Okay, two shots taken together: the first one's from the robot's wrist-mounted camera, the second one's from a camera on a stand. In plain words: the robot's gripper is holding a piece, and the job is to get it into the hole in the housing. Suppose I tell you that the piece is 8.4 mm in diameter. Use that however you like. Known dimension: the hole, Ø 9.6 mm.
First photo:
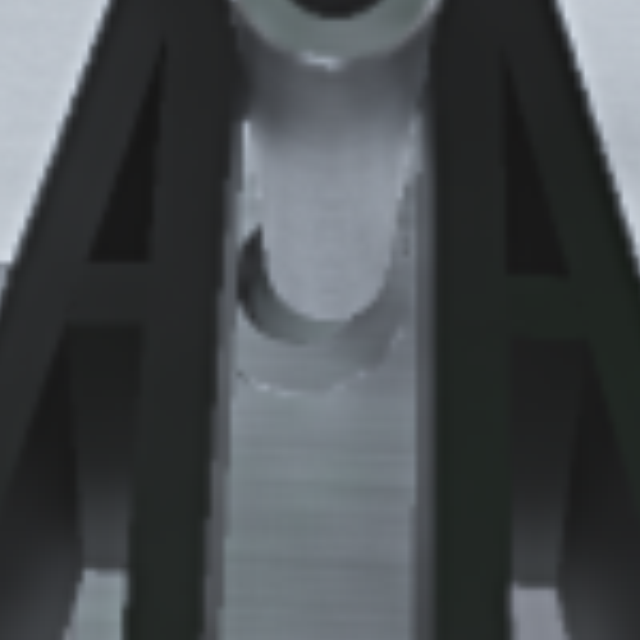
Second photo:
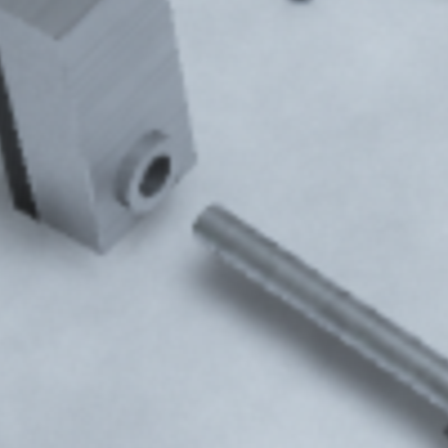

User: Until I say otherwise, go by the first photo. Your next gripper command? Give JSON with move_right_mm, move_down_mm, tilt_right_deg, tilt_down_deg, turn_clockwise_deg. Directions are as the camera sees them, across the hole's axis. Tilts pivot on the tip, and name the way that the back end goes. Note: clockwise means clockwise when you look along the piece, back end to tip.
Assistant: {"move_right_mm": -3.2, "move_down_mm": -0.3, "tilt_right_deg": -4, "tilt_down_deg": 0, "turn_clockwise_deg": 0}
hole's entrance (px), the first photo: (299, 278)
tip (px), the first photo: (327, 258)
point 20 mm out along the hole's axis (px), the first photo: (274, 246)
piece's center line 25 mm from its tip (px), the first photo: (328, 210)
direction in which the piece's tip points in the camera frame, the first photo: [0.05, 0.19, 0.98]
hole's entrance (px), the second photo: (155, 176)
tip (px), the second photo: (207, 221)
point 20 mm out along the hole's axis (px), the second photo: (235, 221)
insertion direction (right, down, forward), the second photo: [-0.83, -0.46, 0.33]
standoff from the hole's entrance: 0.016 m
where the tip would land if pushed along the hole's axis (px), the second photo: (144, 186)
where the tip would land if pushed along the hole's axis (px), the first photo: (343, 282)
